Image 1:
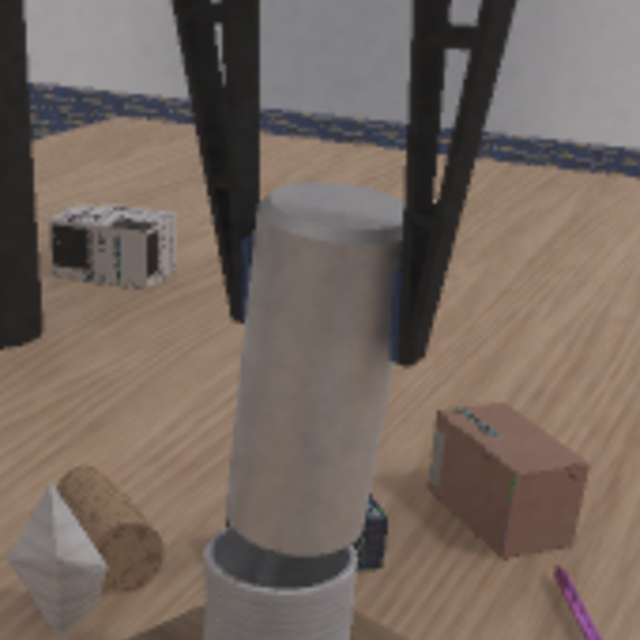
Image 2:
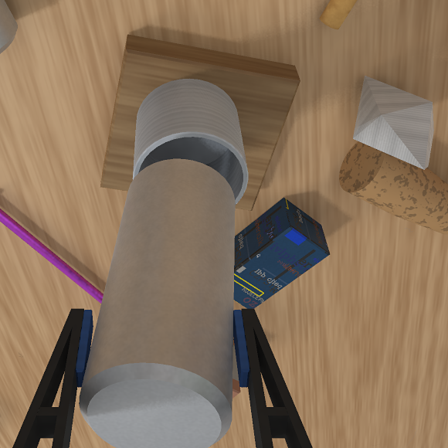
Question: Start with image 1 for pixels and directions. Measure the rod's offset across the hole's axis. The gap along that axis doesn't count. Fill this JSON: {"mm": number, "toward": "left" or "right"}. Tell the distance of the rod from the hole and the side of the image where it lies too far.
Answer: {"mm": 2.3, "toward": "right"}
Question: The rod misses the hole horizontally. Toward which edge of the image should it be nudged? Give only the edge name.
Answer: left
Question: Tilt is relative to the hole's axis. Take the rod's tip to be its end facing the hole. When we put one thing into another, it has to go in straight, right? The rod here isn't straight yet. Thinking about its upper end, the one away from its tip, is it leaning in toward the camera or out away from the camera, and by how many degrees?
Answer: In toward the camera, 4 degrees.
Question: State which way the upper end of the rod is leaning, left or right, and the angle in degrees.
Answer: Right, 4 degrees
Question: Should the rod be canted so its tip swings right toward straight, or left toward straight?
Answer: Right
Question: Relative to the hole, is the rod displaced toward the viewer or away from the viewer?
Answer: Toward the viewer
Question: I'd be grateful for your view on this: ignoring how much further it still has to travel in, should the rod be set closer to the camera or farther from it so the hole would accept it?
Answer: farther
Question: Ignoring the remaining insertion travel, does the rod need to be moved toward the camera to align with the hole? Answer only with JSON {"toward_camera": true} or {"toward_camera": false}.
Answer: {"toward_camera": false}
